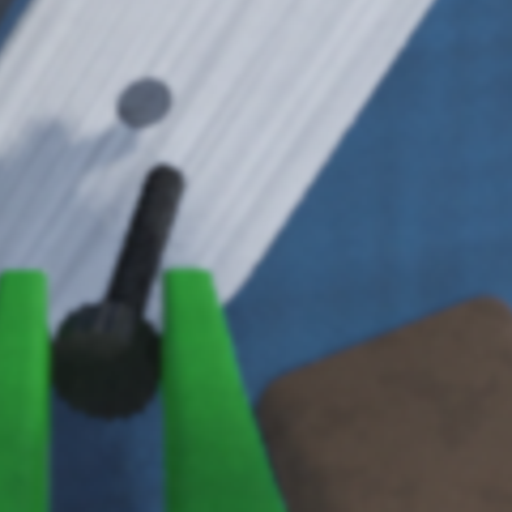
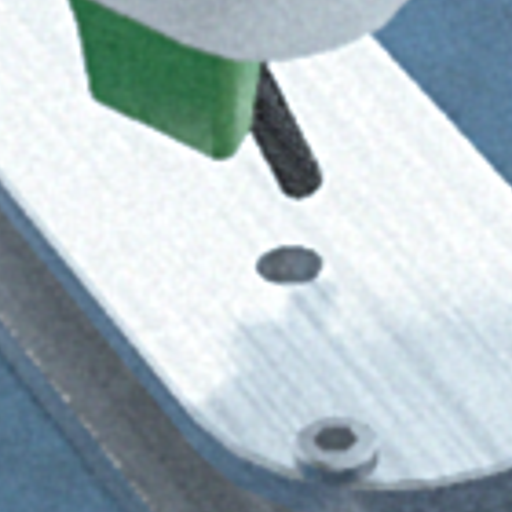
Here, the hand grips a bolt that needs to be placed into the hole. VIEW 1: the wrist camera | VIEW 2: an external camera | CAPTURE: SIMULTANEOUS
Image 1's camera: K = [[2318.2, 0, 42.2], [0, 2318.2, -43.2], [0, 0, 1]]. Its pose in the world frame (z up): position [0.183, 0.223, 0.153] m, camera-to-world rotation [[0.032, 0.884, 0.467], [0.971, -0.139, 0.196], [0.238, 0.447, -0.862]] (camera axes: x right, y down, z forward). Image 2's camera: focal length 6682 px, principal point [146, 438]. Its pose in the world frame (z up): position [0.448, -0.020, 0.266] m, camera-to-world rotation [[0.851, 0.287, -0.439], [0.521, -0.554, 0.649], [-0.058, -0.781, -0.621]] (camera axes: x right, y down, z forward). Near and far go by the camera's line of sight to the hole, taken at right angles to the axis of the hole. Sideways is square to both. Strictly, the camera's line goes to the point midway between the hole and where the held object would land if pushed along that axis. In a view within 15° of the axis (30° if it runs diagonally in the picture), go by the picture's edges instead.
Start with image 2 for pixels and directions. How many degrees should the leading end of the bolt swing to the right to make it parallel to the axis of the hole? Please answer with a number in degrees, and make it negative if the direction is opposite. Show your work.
Leading end at [301, 180]
10 mm back along its center line: [260, 103]
If it were straight, that would be at [294, 47]
The difference has a component of 36.7 px to the left
At about 16.59 px/mm, that's 36.7 / 16.59 = 2.2 mm
Its rear end leans asin(2.2 / 10) = 13° that way, so its leading end points to the right
=> -13
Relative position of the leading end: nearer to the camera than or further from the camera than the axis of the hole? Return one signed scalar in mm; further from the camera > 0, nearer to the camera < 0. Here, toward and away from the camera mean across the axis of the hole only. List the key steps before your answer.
Image 2: leading end at [301, 180], hole at [289, 265]
Image 1: leading end at [166, 178], hole at [144, 103]
Let g be the gap along the axis, d the offset away from image 2's camera, and s the offset to the right in image 2
s ≈ 1.1 mm
In image 2 it looks 5.2 mm out along the axis: 0.8 g + 0.6 d = 5.2
In image 1 it looks -1.2 mm across the axis (right is positive): 0.99 d + 0.15 s = -1.2
Solving: g = 7.5 mm, d = -1.4 mm
=> -1.4
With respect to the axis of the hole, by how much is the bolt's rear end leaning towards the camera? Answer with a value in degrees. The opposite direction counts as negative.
24
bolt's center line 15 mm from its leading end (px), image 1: [122, 312]
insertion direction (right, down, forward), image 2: [0.06, 0.78, 0.62]
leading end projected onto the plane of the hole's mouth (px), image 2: [307, 277]
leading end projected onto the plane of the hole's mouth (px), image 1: [136, 123]
